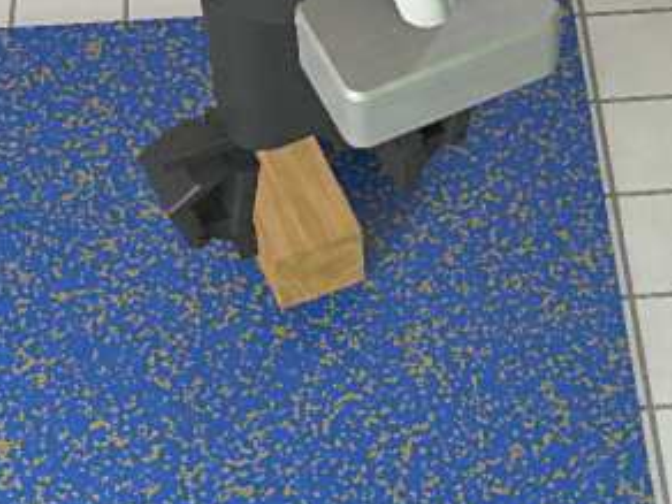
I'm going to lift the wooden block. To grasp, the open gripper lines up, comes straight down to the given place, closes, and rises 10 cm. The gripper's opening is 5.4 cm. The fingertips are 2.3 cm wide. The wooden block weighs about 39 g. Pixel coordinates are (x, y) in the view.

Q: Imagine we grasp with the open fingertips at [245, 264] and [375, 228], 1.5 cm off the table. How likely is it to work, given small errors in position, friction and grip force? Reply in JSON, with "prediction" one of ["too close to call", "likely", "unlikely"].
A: {"prediction": "likely"}
